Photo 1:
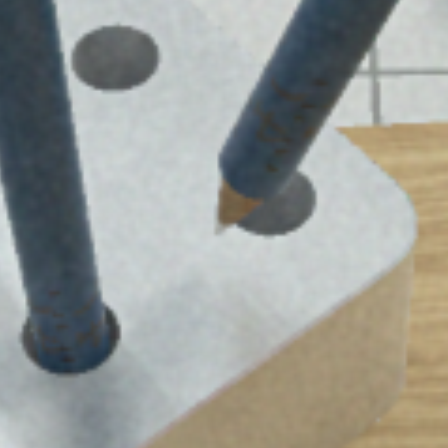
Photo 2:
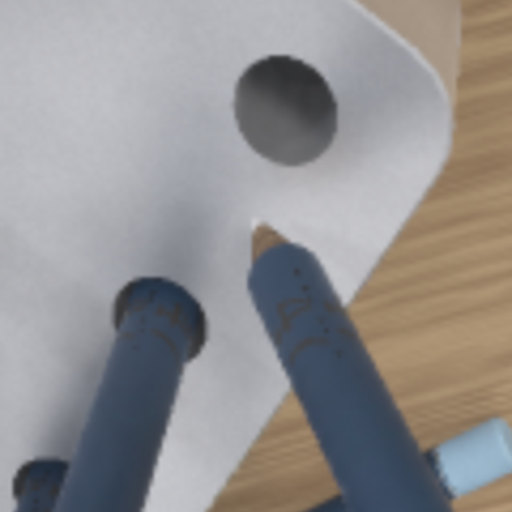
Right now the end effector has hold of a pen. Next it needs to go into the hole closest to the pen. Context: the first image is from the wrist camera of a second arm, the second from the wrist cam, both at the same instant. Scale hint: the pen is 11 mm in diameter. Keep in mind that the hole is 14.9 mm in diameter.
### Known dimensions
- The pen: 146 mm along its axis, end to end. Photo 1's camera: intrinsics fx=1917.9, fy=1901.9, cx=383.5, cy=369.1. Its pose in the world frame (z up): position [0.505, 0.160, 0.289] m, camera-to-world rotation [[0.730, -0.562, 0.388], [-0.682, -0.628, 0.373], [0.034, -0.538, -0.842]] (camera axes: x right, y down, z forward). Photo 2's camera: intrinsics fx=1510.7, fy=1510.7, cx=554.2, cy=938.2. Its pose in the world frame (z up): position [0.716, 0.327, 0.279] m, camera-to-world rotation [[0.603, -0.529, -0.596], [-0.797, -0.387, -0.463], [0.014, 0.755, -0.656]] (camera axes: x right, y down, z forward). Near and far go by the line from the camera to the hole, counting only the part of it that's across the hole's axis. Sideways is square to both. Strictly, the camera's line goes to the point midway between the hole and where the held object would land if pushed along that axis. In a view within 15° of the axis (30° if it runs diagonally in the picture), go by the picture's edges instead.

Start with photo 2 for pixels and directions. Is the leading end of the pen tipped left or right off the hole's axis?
Left
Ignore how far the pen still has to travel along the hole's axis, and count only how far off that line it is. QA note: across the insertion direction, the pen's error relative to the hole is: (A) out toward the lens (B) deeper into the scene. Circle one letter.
B
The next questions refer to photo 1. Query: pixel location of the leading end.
(217, 232)
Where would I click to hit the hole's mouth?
(269, 199)
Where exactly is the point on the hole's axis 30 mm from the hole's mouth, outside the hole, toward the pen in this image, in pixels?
(266, 74)
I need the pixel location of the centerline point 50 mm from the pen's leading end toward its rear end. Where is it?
(322, 47)
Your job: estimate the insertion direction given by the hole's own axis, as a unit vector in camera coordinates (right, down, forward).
[-0.03, 0.54, 0.84]
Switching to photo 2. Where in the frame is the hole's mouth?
(285, 112)
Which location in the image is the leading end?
(255, 220)
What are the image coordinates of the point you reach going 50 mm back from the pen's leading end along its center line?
(342, 394)
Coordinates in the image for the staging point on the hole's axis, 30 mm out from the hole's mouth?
(262, 202)
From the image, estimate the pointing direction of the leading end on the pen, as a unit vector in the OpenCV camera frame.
[-0.34, -0.73, 0.59]
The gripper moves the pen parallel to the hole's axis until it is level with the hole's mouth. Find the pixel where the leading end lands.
(260, 202)
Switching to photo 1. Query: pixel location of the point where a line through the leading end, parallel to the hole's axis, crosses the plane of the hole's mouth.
(218, 256)
